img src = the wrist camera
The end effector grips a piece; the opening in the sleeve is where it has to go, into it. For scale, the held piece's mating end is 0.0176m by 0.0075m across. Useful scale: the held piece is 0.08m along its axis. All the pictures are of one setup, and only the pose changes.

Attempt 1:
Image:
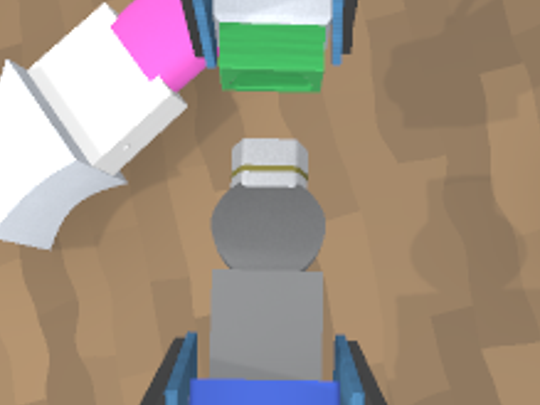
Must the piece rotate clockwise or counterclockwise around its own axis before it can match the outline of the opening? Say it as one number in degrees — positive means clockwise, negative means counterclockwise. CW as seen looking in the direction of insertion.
0
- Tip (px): (270, 143)
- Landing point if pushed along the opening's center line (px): (271, 81)
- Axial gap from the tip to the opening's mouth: 1.5 cm

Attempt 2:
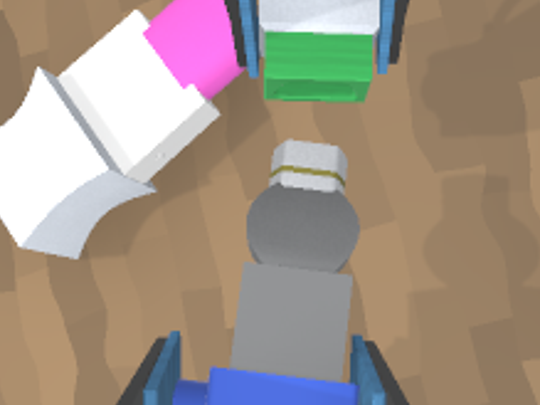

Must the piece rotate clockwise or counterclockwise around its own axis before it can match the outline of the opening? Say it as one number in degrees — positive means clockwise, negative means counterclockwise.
0
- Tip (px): (311, 148)
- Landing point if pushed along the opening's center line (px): (312, 100)
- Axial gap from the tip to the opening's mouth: 1.1 cm
